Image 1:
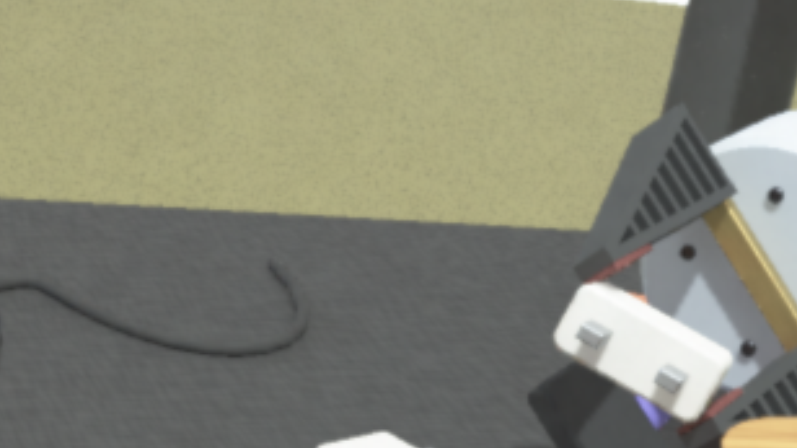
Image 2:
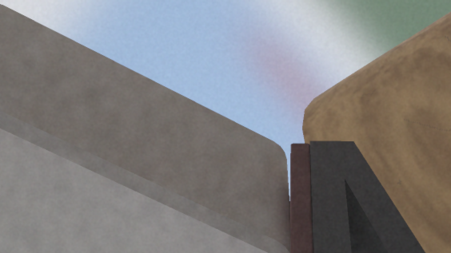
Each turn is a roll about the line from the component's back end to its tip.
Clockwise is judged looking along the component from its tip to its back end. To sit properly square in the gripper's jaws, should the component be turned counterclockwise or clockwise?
Clockwise
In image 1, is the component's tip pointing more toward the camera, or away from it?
Toward
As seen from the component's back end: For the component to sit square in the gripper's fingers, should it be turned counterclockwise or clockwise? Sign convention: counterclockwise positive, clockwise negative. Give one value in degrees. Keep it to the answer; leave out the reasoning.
28
